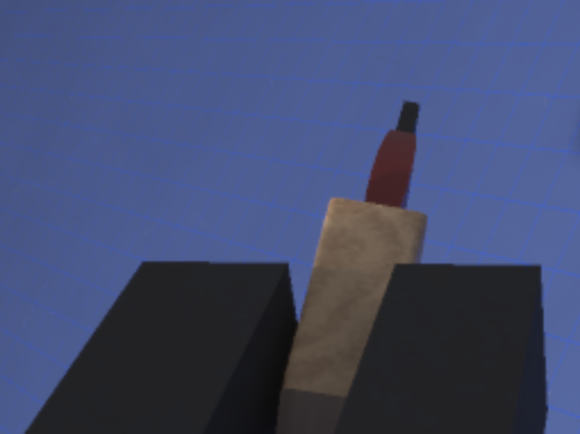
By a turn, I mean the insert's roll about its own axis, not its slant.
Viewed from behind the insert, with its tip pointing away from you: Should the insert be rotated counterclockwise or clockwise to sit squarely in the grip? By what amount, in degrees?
counterclockwise, 13°

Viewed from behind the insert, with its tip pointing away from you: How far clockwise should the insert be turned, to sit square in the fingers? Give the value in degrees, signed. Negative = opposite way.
-13

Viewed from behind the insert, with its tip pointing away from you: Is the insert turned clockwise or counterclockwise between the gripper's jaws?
clockwise

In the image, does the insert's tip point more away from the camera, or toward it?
away
